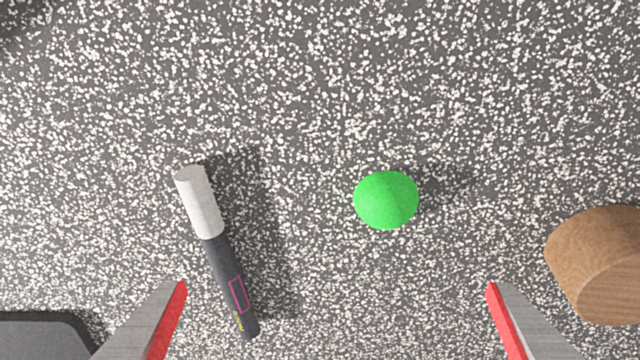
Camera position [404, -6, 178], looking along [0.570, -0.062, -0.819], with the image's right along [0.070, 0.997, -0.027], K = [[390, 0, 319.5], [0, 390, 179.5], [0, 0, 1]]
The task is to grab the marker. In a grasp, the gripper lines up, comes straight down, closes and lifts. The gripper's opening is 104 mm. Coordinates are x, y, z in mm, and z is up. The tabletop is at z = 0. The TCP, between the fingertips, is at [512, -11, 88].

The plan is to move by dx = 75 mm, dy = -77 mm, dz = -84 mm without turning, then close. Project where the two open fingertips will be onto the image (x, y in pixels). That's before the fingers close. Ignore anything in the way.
[141, 263] and [300, 263]

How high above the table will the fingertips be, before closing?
4 mm

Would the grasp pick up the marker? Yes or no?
Yes
